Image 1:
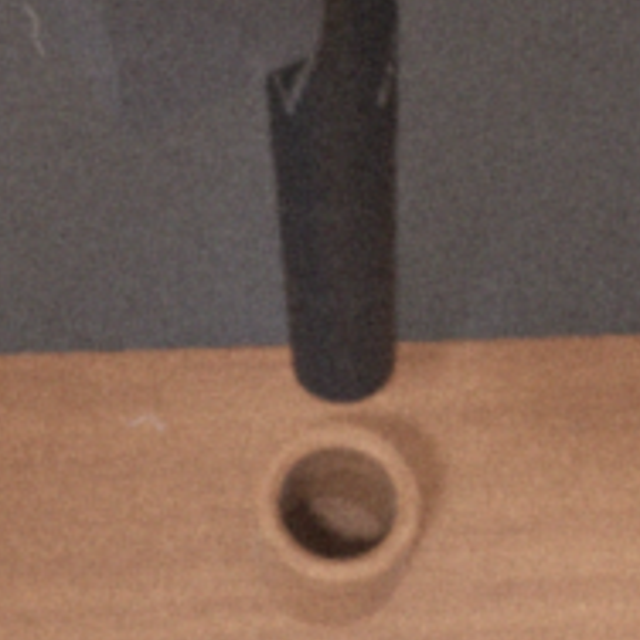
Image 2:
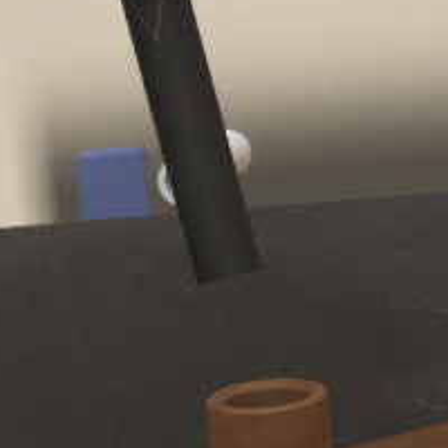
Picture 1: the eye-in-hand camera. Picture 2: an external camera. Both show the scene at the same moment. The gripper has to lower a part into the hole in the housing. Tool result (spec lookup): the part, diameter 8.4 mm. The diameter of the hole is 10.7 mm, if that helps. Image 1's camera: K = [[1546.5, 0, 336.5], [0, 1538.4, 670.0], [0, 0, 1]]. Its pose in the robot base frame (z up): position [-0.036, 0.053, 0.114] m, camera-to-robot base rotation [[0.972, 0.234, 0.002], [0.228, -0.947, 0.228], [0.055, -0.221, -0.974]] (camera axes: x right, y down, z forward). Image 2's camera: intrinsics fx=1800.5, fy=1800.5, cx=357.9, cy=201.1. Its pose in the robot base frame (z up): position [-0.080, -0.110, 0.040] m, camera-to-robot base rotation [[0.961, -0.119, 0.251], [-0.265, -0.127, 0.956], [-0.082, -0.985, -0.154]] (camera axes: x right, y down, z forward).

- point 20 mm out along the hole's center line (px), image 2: (251, 231)
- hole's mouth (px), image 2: (266, 393)
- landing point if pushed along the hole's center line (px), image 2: (239, 383)
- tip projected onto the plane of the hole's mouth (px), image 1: (334, 425)
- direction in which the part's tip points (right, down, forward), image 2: [0.26, 0.97, 0.00]

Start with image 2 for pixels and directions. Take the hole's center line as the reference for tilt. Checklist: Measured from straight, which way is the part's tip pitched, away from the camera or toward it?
The tip is pitched 10° toward the camera.

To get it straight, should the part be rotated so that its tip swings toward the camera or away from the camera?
Away from the camera
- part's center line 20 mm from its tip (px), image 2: (188, 120)

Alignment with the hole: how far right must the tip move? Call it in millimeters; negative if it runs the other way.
3.2
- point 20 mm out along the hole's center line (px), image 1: (353, 412)

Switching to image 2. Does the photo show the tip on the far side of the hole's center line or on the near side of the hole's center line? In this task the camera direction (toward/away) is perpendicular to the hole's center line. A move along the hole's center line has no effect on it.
far side

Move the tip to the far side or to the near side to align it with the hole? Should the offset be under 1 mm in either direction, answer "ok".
near side
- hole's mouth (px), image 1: (338, 499)
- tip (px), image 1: (343, 361)
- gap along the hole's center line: 13.6 mm
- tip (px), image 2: (229, 277)
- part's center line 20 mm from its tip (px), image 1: (336, 184)
